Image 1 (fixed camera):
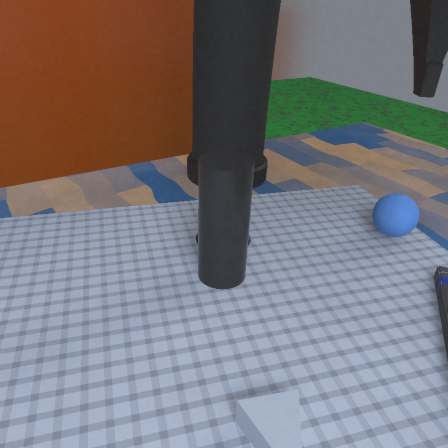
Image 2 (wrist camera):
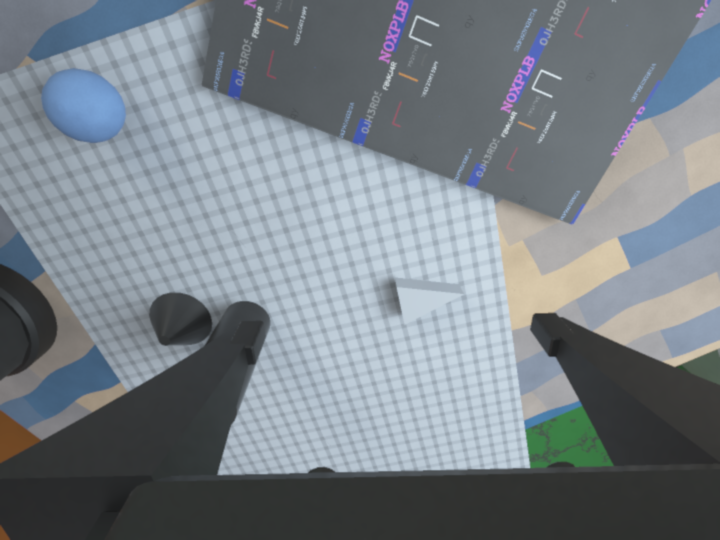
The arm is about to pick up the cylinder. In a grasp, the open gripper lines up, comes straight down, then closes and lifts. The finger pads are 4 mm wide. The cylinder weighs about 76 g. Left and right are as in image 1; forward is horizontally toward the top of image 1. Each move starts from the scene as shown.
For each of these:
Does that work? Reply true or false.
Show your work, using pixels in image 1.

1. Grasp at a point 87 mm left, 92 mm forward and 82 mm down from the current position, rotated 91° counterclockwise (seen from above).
Open fingertips: (160, 204) and (292, 205)
Their height above the table: 60 mm
Way in: clear.
The fingers overlap it by 29 mm from their tips.
Width at the pads: 34 mm
Once gripped, the pads press on it about 5° from head-on.
Weight: about 76 g
Center of mass: (223, 221), 4 mm horizontally from the middle of where it's gripped
The pads can hold that.
Answer: true

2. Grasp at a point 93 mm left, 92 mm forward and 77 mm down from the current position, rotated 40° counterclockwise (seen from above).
Open fingertips: (178, 176) and (267, 224)
Their height above the table: 64 mm
Way in: clear.
The fingers overlap it by 24 mm from their tips.
Width at the pads: 33 mm
Once gripped, the pads press on it about 10° from head-on.
Weight: about 76 g
Center of mass: (223, 221), 6 mm horizontally from the middle of where it's gripped
The pads can hold that.
Answer: true

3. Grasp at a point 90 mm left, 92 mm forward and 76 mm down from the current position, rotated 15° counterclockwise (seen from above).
Open fingertips: (205, 170) and (246, 229)
Their height above the table: 65 mm
Way in: clear.
The fingers overlap it by 23 mm from their tips.
Width at the pads: 34 mm
Once gripped, the pads press on it head-on.
Weight: about 76 g
Center of mass: (223, 221), 2 mm horizontally from the middle of where it's gripped
The pads can hold that.
Answer: true

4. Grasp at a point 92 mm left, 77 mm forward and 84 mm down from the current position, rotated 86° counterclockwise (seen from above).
Open fingertips: (149, 214) and (288, 220)
Their height above the table: 58 mm
Way in: clear.
The fingers overlap it by 30 mm from their tips.
They only catch its edge, so the first finger pushes it aside.
Answer: false

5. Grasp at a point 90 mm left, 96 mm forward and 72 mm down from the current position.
Open fingertips: (221, 162) and (226, 220)
Their height above the table: 70 mm
Way in: clear.
The fingers overlap it by 19 mm from their tips.
Width at the pads: 34 mm
Once gripped, the pads press on it head-on.
Weight: about 76 g
Center of mass: (223, 221), 1 mm horizontally from the middle of where it's gripped
The pads can hold that.
Answer: true

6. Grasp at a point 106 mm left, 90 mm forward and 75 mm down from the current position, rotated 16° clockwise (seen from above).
Open fingertips: (174, 227) and (215, 169)
Their height above the table: 67 mm
Way in: clear.
The fingers overlap it by 22 mm from their tips.
They only catch its edge, so the first finger pushes it aside.
Answer: false

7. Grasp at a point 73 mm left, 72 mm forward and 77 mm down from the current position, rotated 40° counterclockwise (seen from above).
Open fingertips: (206, 187) and (308, 241)
Their height above the table: 65 mm
Way in: a finger hits the cylinder at (203, 155).
Answer: false

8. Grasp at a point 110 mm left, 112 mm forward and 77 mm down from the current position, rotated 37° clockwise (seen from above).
Open fingertips: (149, 205) and (228, 164)
Their height above the table: 65 mm
Way in: clear.
Between the pads: nothing. They close 8 mm to the side of it.
Answer: false
